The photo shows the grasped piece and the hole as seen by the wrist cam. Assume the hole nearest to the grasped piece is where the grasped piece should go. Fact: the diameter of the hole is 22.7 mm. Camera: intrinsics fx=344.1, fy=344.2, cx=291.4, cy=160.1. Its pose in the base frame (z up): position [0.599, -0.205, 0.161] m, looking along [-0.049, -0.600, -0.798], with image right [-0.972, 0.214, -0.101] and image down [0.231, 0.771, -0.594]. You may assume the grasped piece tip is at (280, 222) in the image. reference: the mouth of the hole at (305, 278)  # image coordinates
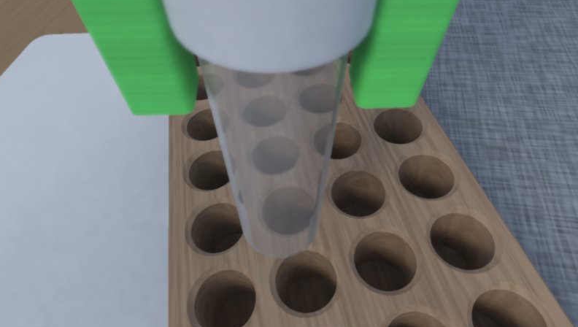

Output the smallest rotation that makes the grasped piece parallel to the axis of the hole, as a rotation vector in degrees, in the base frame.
[3, 6, 0]

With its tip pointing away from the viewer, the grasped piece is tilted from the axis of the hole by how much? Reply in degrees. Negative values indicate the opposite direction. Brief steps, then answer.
Tip at (280, 222)
50 mm back along its center line: (274, 75)
If it were straight, that would be at (237, 71)
The difference has a component of 10.7 px toward the viewer
At about 4.32 px/mm, that's 10.7 / 4.32 = 2.5 mm
Its top leans asin(2.5 / 50) = 3° that way, so its tip points away from the viewer
So: 3

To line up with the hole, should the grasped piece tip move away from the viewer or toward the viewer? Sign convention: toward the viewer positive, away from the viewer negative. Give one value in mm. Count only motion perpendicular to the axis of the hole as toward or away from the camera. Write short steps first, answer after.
Tip at (280, 222), hole at (305, 278)
Gap along the axis ≈ 43.1 mm
Pushed straight in, it lands at (295, 275)
Its miss has a component of 5.2 px away from the viewer
Scale that way ≈ 2.75 px/mm
Offset = 5.2 / 2.75 = 1.9 mm
So: 1.9

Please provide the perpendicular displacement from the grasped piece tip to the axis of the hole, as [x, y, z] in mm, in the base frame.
[-3.3, 1.8, 0.0]

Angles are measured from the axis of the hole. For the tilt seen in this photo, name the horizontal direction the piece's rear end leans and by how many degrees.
Right, 6°

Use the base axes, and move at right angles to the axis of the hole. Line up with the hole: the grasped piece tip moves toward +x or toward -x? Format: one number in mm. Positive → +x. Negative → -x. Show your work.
Move to the right ≈ 3.3 mm, along [-1.00, -0.01, 0.00]
Move away from the viewer ≈ -1.9 mm, along [0.01, -1.00, 0.00]
x: 3.3 × -1.0 + -1.9 × 0.01 = -3.3 mm
So: -3.3

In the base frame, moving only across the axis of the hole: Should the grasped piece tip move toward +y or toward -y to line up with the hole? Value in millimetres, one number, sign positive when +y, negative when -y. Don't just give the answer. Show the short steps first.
Move to the right ≈ 3.3 mm, along [-1.00, -0.01, 0.00]
Move away from the viewer ≈ -1.9 mm, along [0.01, -1.00, 0.00]
y: 3.3 × -0.01 + -1.9 × -1.0 = 1.9 mm
So: 1.9

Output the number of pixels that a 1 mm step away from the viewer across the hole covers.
2.8

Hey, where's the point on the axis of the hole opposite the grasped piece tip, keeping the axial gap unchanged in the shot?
(294, 225)
